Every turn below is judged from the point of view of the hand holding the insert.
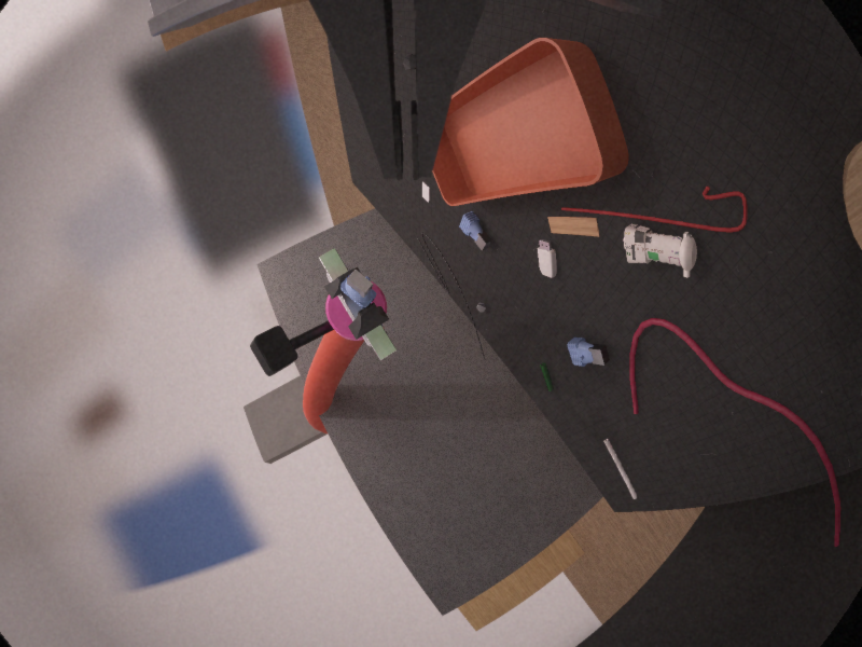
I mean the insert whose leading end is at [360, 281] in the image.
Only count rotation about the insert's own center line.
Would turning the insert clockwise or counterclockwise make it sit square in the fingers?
counterclockwise
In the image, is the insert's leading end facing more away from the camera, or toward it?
toward
